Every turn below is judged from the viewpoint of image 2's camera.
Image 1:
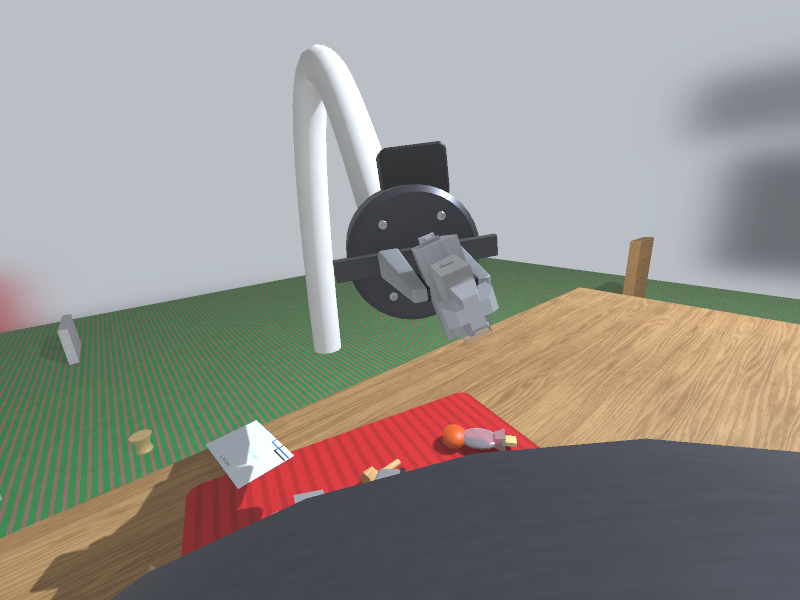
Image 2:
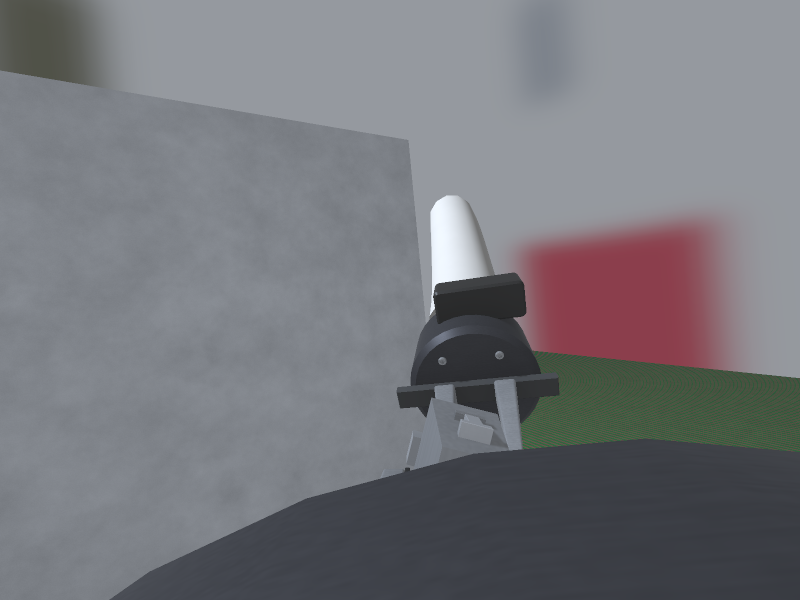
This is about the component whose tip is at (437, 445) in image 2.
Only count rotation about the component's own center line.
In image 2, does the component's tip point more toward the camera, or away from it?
away
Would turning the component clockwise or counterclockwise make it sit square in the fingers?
counterclockwise
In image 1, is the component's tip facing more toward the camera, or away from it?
toward
